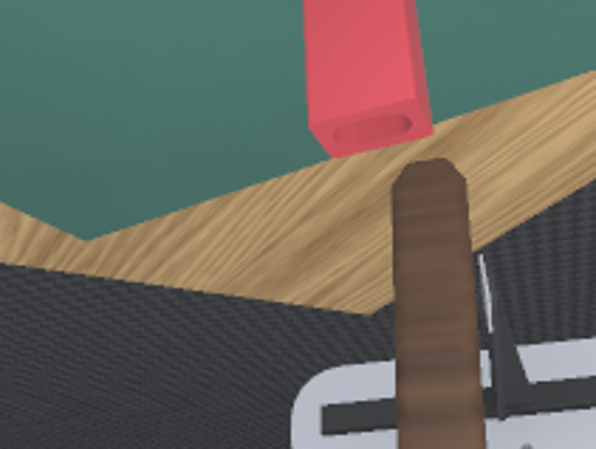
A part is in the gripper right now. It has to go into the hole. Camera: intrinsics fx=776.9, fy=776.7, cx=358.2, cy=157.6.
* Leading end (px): (427, 165)
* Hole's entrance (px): (372, 130)
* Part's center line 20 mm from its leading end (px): (432, 268)
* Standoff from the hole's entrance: 10 mm
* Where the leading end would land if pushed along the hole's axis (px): (421, 117)

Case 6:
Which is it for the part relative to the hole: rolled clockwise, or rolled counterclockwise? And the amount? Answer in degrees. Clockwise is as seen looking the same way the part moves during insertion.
1 degree clockwise

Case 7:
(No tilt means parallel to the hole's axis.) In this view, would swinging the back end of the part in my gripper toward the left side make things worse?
Yes

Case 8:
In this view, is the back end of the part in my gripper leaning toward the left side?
Yes
